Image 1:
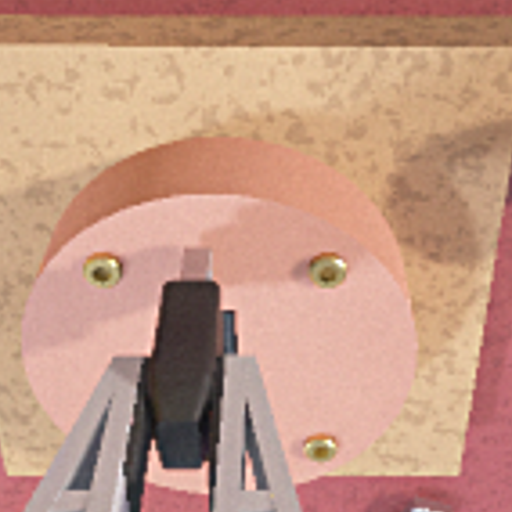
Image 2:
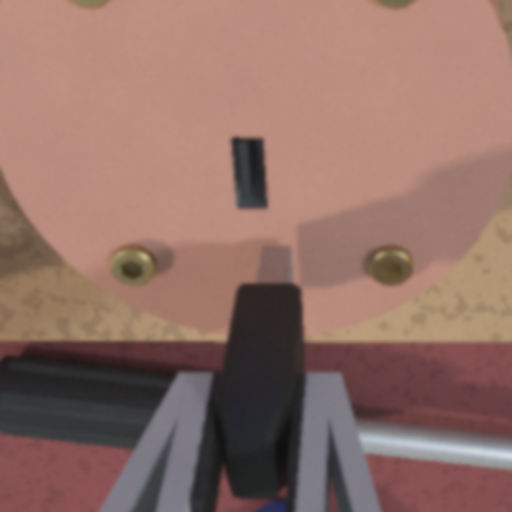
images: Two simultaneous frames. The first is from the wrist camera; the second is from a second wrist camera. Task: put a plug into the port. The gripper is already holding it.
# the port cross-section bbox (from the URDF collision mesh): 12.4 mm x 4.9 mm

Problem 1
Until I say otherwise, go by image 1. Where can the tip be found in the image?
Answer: (199, 274)
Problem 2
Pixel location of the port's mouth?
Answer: (224, 336)
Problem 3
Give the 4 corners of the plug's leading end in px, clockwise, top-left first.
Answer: (184, 246), (210, 246), (213, 301), (188, 301)
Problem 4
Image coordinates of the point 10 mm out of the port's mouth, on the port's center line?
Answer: (221, 372)
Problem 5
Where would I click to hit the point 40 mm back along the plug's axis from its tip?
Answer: (179, 445)
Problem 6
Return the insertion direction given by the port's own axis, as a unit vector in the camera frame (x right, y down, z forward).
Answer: [0.00, -0.57, 0.82]
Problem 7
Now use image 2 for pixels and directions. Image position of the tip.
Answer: (278, 277)
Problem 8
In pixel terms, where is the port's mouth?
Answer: (249, 174)
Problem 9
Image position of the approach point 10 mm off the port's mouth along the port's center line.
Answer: (242, 210)
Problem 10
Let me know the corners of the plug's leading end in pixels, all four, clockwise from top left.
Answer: (261, 244), (291, 244), (294, 308), (266, 308)
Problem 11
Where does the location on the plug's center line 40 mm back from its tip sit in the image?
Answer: (252, 470)
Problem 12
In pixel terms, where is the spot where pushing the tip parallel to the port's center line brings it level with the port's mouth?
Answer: (280, 266)
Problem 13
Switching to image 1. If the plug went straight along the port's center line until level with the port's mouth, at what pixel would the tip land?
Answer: (200, 264)
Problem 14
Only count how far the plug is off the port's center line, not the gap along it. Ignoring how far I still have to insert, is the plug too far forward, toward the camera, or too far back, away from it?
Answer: It's too far forward.
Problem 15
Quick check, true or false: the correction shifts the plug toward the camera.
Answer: False
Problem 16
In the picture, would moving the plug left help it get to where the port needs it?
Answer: No
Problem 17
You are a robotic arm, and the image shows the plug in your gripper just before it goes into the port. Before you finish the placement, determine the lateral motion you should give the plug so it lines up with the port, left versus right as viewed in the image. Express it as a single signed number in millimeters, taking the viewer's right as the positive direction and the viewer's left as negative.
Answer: +6 mm
